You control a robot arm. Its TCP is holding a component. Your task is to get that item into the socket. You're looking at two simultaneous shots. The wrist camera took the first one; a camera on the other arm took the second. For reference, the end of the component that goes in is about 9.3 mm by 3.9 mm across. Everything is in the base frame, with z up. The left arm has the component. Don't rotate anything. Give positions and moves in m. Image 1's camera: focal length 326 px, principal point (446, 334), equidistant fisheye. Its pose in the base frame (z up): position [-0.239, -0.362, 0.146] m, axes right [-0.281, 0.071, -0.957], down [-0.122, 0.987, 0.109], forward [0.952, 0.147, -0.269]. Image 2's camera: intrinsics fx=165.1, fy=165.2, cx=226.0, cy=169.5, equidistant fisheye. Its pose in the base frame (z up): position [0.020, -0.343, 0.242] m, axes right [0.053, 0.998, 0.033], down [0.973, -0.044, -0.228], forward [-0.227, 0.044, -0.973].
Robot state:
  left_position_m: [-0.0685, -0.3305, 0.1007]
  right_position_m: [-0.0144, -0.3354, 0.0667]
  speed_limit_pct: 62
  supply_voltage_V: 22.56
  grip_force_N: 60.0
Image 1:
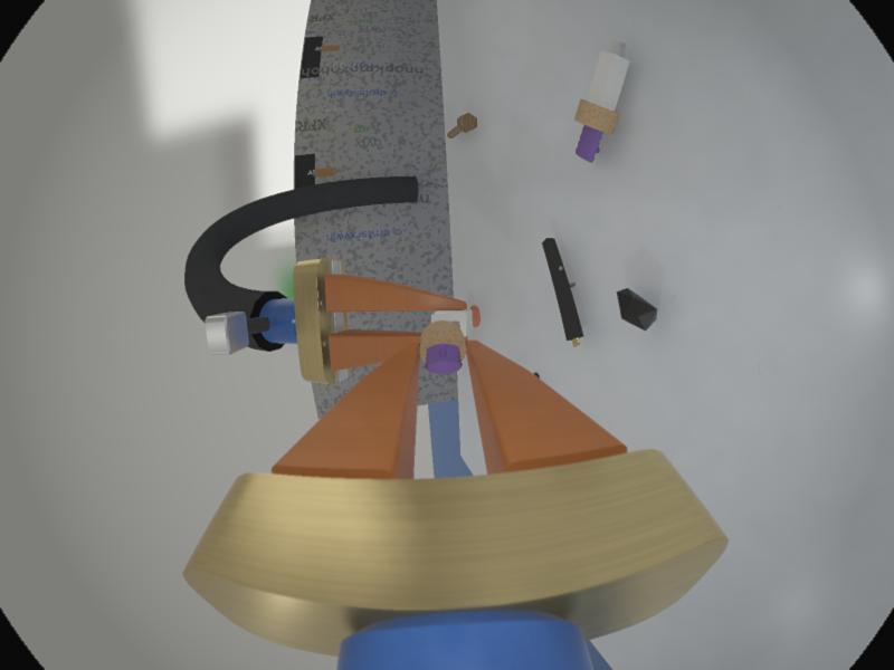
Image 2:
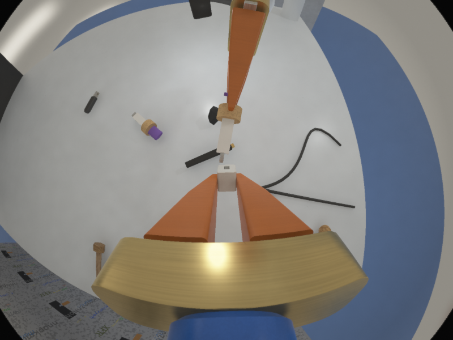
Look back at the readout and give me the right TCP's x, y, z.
[-0.0144, -0.3354, 0.0667]
